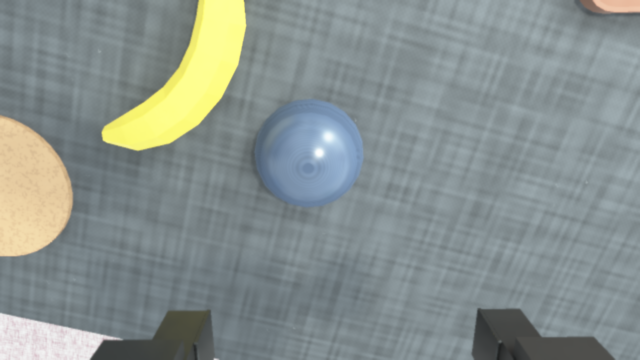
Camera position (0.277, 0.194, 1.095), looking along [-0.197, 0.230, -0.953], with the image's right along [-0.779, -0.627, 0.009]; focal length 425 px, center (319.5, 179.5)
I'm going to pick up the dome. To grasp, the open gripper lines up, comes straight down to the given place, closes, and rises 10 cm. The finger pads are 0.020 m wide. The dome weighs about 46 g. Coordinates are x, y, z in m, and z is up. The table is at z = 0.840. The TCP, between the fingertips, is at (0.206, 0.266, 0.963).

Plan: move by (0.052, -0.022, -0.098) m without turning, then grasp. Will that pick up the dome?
No

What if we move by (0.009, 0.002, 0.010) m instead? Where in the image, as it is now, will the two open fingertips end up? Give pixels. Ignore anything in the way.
(180, 341) and (460, 339)

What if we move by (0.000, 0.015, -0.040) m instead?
(214, 298) and (420, 297)

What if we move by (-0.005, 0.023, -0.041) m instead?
(215, 314) and (417, 313)

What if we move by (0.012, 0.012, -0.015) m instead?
(179, 311) and (418, 309)

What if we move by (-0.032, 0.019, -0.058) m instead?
(268, 317) and (452, 315)

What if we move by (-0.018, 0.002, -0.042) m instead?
(263, 298) and (466, 297)
